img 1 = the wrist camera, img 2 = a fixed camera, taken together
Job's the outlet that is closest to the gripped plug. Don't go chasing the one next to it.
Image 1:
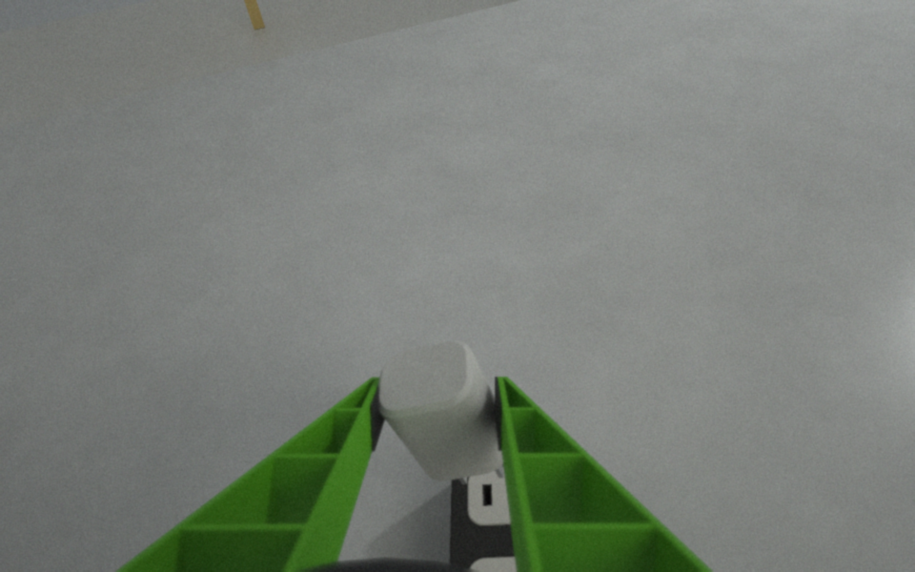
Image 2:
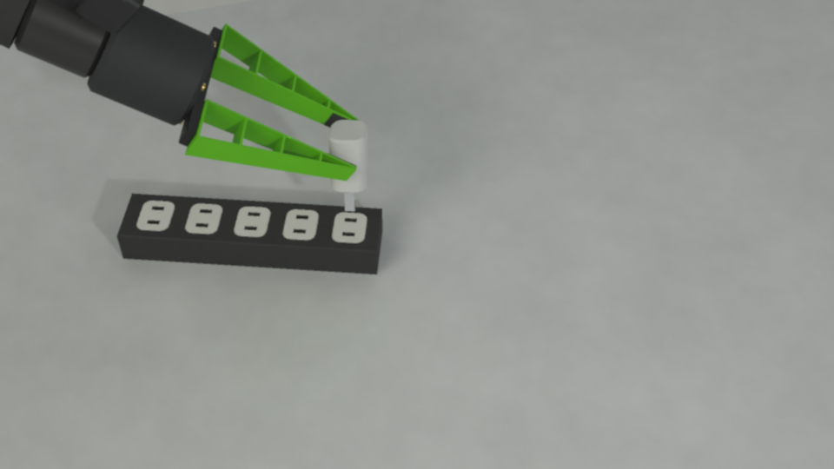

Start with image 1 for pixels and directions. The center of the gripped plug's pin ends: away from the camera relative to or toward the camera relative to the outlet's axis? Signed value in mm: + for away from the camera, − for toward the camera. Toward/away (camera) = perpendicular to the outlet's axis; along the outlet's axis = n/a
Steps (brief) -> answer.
Image 1: lower end at (482, 472), outlet at (505, 493)
Image 2: lower end at (351, 205), outlet at (349, 227)
Let g be the gap along the axis, d the offset away from image 1's camera, and s the offset to the right in image 1
s ≈ -6.5 mm
In image 1 it looks 7.5 mm out along the axis: 0.47 g + 0.88 d + 0.03 s = 7.5
In image 2 it looks 14.1 mm out along the axis: 0.68 g - 0.03 d - 0.73 s = 14.1
Solving: g = 13.8 mm, d = 1.4 mm
Answer: +1.4
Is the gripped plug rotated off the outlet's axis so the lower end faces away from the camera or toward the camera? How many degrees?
0°
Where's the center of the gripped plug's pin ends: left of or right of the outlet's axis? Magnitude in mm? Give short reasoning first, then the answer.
Lower end at (482, 472), outlet at (505, 493)
Gap along the axis ≈ 13.7 mm
Pushed straight in, it lands at (486, 493)
Its miss has a component of 18.5 px left
Scale that way ≈ 2.83 px/mm
Offset = 18.5 / 2.83 = 6.5 mm
Answer: 6.5 mm left
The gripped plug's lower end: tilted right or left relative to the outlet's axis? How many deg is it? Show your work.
Lower end at (482, 472)
50 mm back along its center line: (431, 388)
If it were straight, that would be at (467, 379)
The difference has a component of 37.1 px left
At about 3.57 px/mm, that's 37.1 / 3.57 = 10.4 mm
Its tail end leans asin(10.4 / 50) = 12° that way, so its lower end points right
Answer: 12° right
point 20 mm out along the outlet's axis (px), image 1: (501, 463)
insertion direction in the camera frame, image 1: [0.11, 0.74, 0.66]
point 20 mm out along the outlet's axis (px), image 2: (348, 205)
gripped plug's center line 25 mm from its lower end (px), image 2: (349, 172)
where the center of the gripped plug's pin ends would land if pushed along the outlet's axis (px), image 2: (351, 219)
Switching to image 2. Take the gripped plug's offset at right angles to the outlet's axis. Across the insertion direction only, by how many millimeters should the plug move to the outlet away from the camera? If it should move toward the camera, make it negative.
-6.5 mm
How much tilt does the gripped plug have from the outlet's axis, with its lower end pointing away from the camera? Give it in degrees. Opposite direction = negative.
-12
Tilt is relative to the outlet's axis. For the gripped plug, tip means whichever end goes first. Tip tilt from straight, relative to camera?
12° toward the camera.
